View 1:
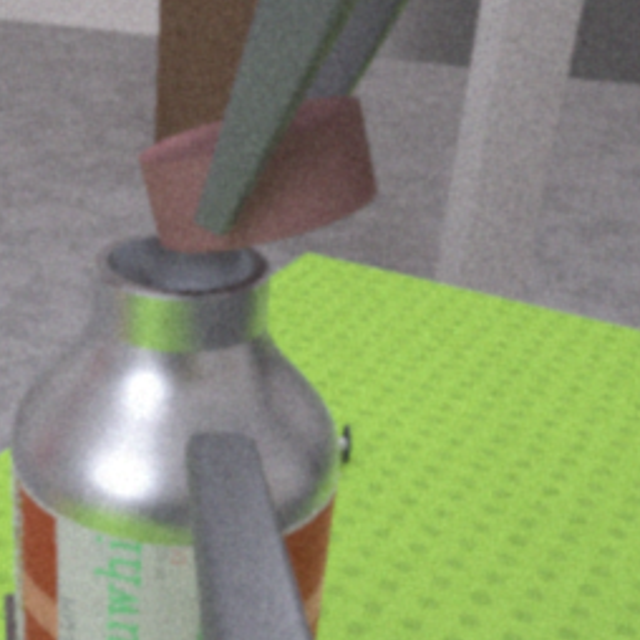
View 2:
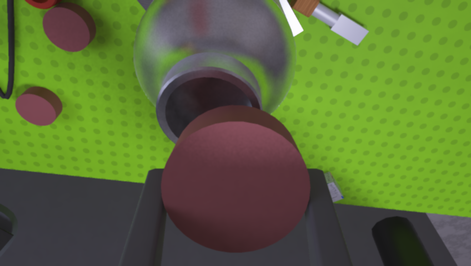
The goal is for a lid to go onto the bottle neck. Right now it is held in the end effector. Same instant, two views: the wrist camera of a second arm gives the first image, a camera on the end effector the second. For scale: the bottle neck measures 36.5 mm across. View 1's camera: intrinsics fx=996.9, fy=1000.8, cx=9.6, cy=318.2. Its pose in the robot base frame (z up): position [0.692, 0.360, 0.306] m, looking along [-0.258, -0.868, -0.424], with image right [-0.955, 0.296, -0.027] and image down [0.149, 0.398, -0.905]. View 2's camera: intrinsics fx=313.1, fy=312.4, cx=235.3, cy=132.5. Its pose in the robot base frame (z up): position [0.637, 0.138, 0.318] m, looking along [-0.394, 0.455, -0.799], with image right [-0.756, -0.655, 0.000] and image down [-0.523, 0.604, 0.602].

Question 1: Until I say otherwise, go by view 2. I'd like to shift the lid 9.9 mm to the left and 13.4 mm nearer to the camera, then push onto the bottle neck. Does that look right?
No. Swing the lid's back end 17° further from the camera, pivoting on its leading end. Then make that move, and slide it straight on.
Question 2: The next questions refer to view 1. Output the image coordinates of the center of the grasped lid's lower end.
x=265, y=215
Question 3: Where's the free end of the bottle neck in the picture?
x=180, y=261
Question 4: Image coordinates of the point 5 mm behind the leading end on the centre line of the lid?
x=259, y=191
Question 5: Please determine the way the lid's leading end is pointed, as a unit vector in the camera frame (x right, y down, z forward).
[0.28, 0.92, 0.26]
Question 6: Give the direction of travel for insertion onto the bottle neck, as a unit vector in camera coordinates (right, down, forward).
[0.03, 0.91, 0.42]
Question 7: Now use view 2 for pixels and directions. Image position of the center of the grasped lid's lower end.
x=235, y=165
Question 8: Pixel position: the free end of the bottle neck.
x=209, y=116
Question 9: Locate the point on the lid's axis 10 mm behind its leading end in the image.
x=235, y=179
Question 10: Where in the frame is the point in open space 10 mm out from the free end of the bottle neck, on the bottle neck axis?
x=207, y=134
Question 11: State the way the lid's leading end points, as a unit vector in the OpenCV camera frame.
[0.01, -0.33, 0.94]
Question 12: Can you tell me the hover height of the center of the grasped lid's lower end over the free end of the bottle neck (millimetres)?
9.3
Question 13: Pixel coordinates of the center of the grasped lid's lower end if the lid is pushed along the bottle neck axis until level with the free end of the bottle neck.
x=235, y=148
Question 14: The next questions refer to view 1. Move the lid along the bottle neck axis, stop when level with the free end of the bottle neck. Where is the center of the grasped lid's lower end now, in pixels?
x=261, y=258
